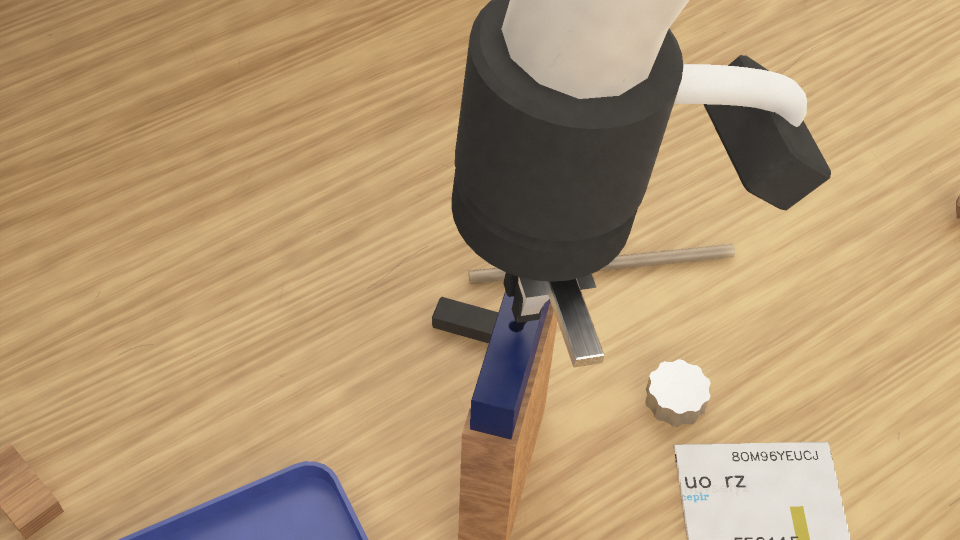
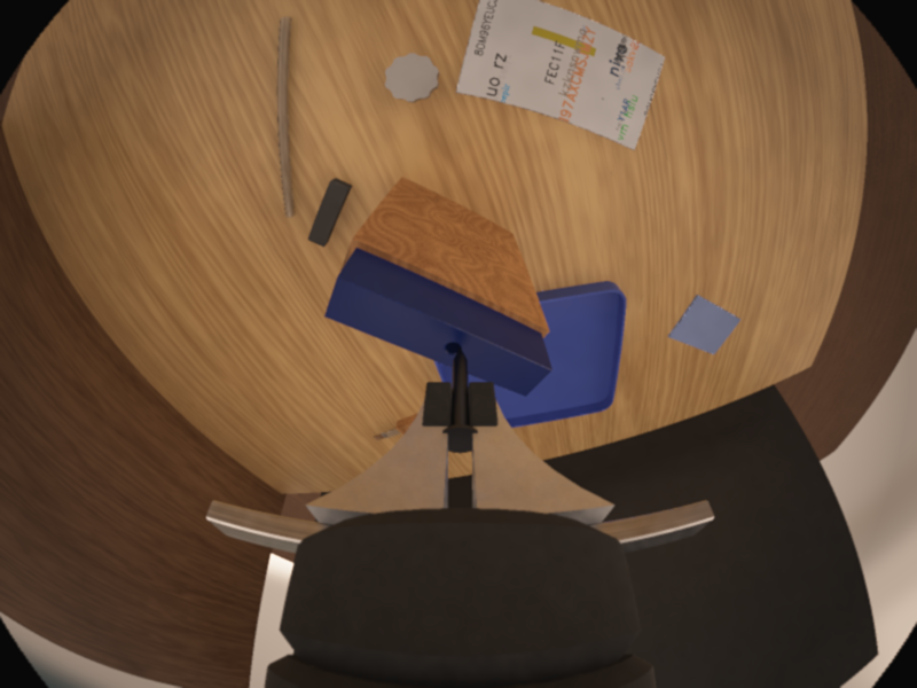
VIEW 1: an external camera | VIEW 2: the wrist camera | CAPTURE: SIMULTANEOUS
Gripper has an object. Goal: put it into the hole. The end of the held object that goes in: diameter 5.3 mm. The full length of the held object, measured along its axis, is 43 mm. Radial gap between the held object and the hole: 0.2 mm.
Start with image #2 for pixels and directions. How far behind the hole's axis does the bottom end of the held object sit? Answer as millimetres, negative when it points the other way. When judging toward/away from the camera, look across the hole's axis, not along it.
0
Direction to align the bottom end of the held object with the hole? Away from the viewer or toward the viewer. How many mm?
0 mm
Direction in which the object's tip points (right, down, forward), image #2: [0.00, -0.61, 0.79]
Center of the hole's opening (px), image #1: (516, 325)
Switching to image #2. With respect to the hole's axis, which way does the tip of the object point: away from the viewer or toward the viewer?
Away
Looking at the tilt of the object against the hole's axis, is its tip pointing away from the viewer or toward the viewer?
Away
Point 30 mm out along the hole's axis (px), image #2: (451, 412)
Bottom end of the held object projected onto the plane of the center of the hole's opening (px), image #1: (518, 330)
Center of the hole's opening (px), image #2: (452, 348)
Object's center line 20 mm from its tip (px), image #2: (460, 384)
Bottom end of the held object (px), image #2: (460, 348)
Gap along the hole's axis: 0 mm
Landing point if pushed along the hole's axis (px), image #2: (460, 348)
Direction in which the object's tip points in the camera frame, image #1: [-0.10, 0.60, 0.79]
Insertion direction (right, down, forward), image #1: [-0.03, 0.59, 0.81]
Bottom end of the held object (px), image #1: (518, 330)
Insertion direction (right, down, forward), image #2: [0.00, -0.67, 0.74]
